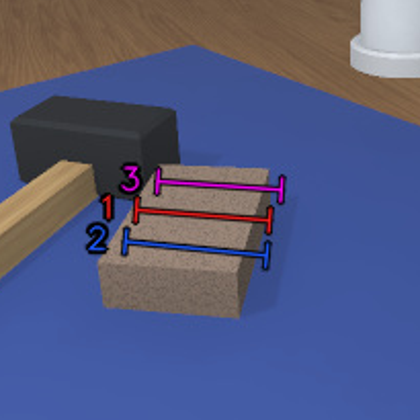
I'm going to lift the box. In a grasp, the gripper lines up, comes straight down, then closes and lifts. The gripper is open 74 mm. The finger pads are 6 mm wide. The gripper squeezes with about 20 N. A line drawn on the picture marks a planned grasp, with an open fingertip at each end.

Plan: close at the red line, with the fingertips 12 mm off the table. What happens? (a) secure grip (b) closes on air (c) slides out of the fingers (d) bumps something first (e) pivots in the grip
a
